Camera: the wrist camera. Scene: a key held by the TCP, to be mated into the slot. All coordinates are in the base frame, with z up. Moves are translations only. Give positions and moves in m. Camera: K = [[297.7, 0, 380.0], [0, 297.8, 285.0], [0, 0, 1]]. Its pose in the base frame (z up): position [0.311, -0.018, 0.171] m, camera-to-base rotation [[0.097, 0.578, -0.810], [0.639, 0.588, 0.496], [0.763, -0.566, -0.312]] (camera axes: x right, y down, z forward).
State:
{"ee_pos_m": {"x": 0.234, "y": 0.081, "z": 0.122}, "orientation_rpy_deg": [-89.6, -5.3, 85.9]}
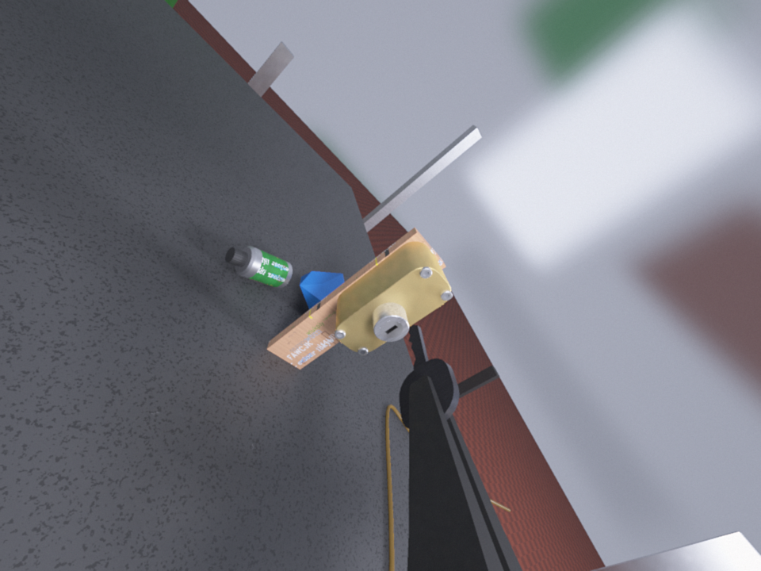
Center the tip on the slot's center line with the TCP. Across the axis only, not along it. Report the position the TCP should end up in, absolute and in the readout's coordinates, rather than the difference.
{"x": 0.234, "y": 0.084, "z": 0.107}
